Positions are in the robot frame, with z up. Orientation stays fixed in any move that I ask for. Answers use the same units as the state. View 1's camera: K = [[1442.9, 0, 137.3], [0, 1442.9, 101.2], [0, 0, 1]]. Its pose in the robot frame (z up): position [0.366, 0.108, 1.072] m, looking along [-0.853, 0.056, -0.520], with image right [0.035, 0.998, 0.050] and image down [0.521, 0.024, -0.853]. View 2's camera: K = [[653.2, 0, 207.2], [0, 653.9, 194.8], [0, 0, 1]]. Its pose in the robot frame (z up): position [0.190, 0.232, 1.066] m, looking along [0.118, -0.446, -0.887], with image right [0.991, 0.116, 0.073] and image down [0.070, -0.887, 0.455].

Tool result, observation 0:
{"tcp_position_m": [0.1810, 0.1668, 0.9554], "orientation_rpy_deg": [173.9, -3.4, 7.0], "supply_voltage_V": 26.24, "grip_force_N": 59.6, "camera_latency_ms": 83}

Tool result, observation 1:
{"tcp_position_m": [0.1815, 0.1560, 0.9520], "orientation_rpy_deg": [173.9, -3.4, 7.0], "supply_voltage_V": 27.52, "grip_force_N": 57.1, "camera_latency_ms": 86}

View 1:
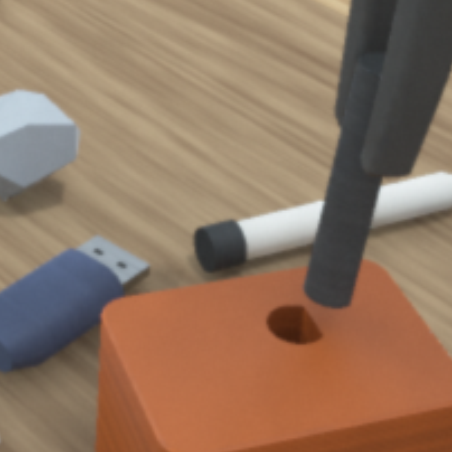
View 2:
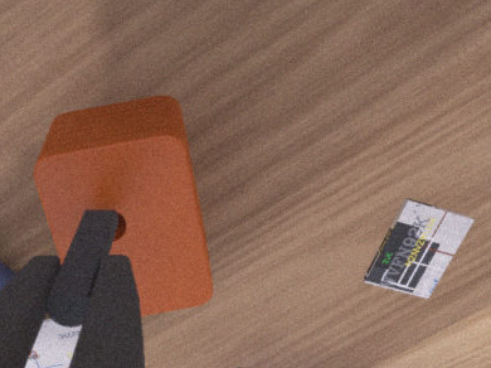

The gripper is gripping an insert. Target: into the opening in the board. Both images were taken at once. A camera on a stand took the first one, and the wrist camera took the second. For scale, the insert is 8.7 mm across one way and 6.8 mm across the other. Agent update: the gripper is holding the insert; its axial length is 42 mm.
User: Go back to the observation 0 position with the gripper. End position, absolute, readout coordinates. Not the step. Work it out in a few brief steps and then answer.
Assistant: Now at [0.1815, 0.1560, 0.9520]
Move by [-0.0005, 0.0108, 0.0034]
x: 0.1815 - 0.0005 = 0.1810
y: 0.1560 + 0.0108 = 0.1668
z: 0.9520 + 0.0034 = 0.9554
Final answer: [0.1810, 0.1668, 0.9554]
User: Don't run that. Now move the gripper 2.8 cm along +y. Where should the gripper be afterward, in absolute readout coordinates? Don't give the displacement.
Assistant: [0.1815, 0.1840, 0.9520]
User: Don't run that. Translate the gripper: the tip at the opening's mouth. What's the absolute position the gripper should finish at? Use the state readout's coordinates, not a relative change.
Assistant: [0.1829, 0.1511, 0.9466]
